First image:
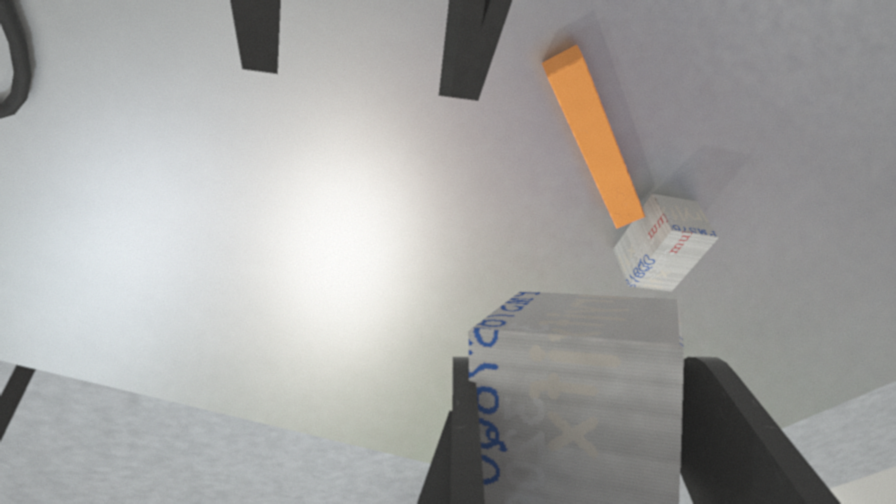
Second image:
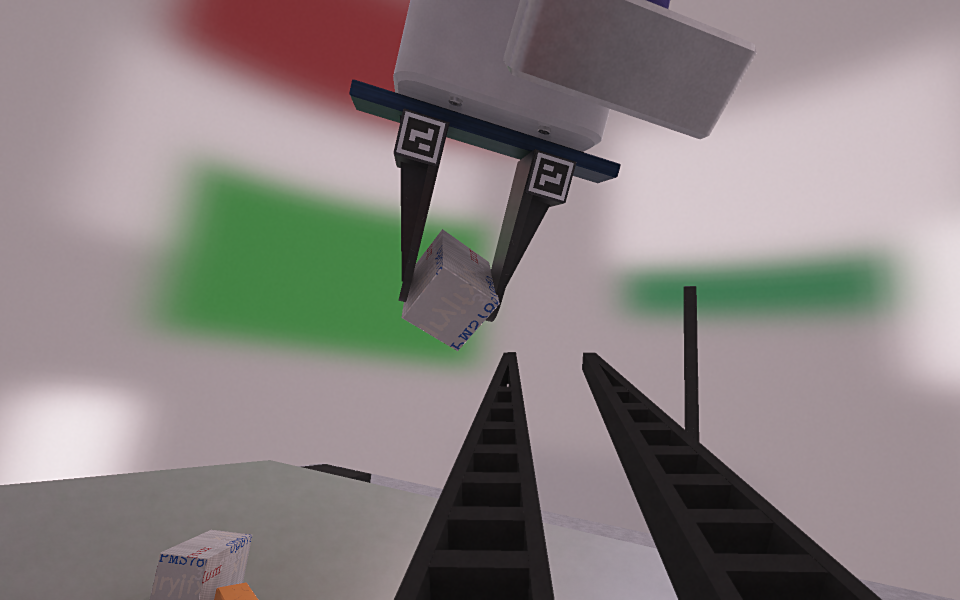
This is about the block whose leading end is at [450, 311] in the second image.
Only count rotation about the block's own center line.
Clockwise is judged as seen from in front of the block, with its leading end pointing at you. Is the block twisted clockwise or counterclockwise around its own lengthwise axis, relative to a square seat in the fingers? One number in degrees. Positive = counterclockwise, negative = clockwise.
-21.7

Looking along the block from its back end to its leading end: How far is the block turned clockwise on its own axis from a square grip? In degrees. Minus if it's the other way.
-21.7

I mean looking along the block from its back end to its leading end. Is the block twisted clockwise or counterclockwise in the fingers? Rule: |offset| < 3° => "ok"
counterclockwise

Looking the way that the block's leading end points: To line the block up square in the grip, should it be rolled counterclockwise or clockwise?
clockwise
